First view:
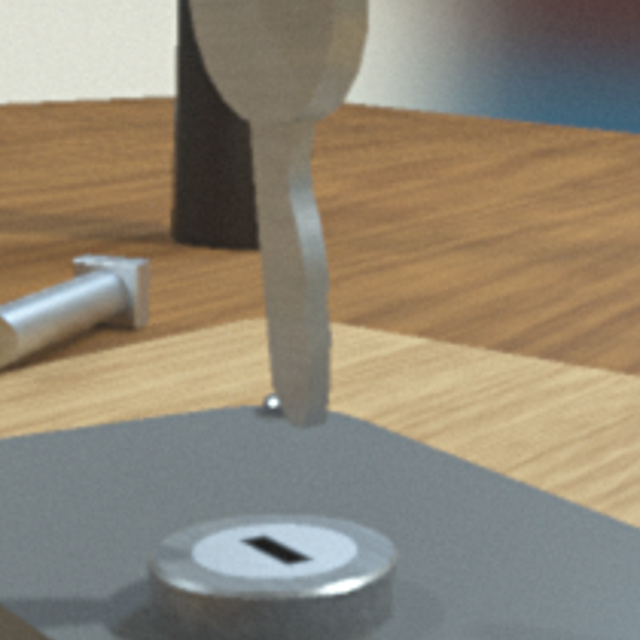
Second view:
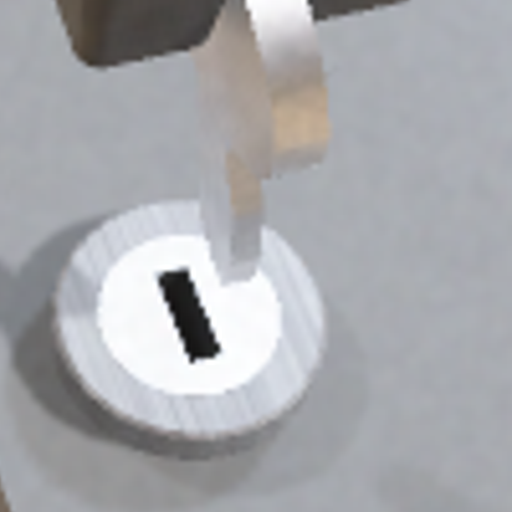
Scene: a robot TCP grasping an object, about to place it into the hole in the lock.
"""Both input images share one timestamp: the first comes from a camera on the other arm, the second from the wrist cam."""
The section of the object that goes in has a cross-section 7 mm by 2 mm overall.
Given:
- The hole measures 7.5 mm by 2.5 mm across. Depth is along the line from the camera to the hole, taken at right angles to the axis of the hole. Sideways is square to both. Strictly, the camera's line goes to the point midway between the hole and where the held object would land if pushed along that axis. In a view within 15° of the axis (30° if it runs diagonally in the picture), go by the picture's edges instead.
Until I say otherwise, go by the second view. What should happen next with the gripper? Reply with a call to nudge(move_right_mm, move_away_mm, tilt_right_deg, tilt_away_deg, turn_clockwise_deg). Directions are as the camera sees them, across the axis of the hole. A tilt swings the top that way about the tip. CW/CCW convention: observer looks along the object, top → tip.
nudge(-2.1, 0.8, 6, -2, -1)
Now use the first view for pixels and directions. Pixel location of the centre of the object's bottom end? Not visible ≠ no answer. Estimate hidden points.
(308, 424)
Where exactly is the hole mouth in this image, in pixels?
(275, 550)
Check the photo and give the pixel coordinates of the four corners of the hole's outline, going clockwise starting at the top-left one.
(237, 540), (265, 535), (314, 560), (287, 566)
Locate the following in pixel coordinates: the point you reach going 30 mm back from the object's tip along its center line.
(279, 55)
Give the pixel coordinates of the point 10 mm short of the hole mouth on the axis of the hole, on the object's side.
(280, 434)
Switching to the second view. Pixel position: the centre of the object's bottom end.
(231, 271)
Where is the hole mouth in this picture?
(188, 314)
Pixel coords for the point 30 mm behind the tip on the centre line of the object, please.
(232, 44)
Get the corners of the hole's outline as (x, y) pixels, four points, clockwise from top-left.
(153, 275), (186, 266), (223, 354), (190, 363)
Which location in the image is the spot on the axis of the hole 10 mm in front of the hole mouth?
(201, 260)
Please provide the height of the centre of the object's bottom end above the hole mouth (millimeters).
11.1 mm
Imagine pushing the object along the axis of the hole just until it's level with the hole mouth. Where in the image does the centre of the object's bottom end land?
(215, 331)
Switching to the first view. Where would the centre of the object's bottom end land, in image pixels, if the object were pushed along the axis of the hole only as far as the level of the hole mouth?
(302, 553)
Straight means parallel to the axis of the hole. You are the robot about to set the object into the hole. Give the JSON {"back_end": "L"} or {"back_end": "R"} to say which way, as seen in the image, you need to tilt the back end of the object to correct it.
{"back_end": "R"}
